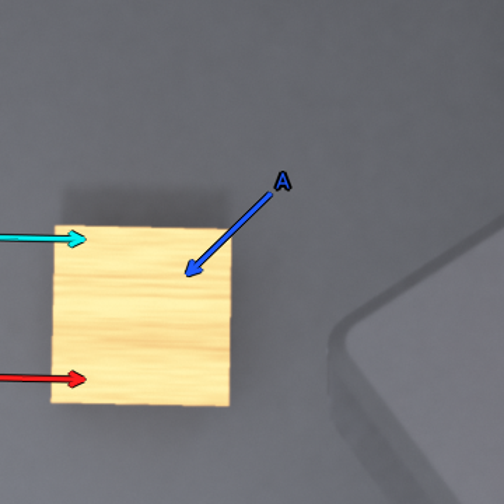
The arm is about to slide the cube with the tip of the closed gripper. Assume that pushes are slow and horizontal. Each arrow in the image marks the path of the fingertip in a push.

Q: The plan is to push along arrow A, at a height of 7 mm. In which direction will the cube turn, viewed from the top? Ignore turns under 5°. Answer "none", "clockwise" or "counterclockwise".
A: none
